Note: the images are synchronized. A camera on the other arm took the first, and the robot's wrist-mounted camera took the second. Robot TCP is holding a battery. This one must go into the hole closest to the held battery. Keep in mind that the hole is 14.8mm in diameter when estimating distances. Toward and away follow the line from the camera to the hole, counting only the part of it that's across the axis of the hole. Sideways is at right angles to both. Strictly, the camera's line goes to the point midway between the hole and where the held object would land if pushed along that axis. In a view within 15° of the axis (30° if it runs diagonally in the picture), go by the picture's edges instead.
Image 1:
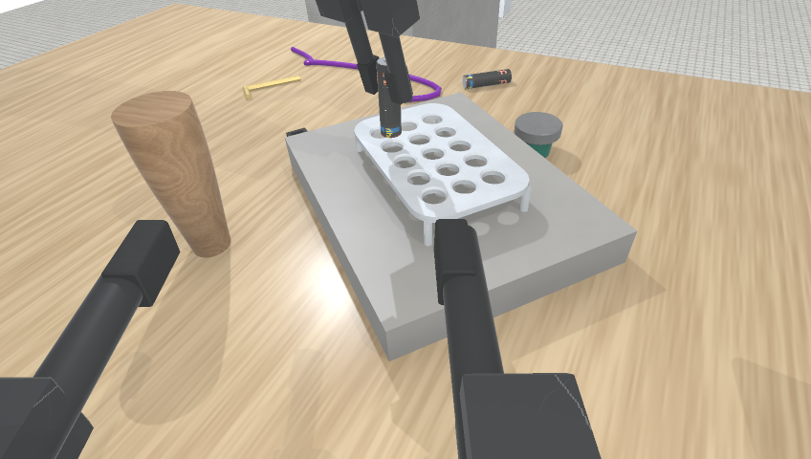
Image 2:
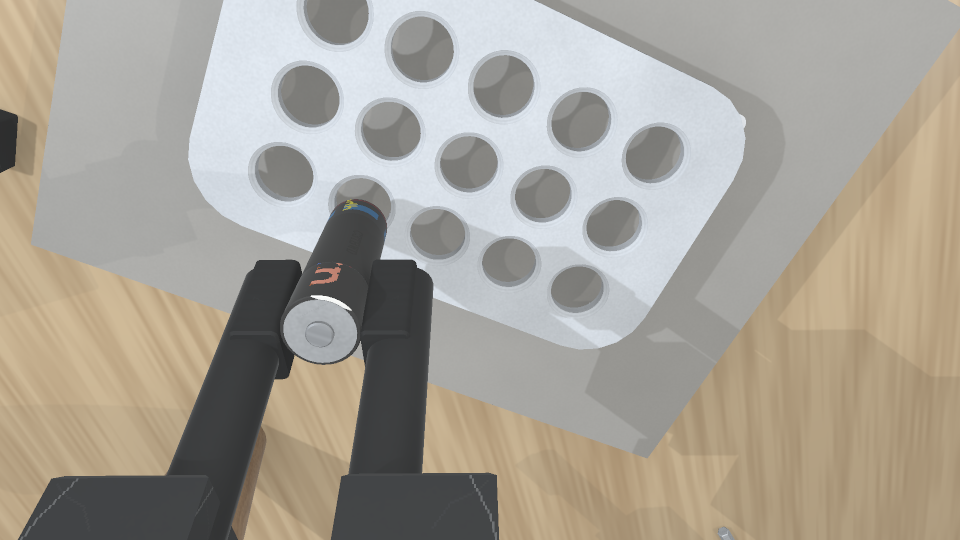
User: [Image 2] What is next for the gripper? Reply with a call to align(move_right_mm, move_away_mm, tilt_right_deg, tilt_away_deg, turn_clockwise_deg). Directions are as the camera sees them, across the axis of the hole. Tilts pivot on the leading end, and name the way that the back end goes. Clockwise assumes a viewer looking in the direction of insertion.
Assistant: align(-0.9, -0.5, -1, 1, 0)

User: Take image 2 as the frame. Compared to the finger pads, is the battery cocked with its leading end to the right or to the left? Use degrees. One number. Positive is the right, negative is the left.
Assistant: -1

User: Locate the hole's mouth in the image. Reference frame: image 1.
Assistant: [392, 145]

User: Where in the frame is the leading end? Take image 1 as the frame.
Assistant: [391, 132]

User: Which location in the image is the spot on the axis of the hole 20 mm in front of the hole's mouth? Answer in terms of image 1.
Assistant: [390, 120]

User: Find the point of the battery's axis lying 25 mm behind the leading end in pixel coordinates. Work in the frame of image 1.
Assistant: [389, 98]

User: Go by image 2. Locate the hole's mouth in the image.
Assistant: [362, 207]

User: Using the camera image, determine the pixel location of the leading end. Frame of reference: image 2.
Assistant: [358, 226]

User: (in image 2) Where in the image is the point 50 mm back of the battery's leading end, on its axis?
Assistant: [320, 332]

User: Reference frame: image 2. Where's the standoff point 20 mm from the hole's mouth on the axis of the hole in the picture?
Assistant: [349, 238]

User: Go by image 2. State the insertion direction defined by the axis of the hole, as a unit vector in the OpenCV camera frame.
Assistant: [-0.01, -0.45, 0.89]

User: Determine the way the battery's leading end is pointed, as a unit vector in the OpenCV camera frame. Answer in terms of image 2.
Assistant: [-0.03, -0.44, 0.90]

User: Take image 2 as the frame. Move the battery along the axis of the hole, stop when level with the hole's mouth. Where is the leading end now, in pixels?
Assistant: [364, 210]

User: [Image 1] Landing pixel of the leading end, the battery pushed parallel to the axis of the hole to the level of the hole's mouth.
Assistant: [392, 146]

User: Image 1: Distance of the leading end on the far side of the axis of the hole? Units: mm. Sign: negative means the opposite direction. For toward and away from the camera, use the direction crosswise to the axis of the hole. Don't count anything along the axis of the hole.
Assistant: -1.0

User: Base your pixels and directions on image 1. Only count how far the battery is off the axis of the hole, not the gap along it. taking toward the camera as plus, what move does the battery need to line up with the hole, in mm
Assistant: -1.0 mm
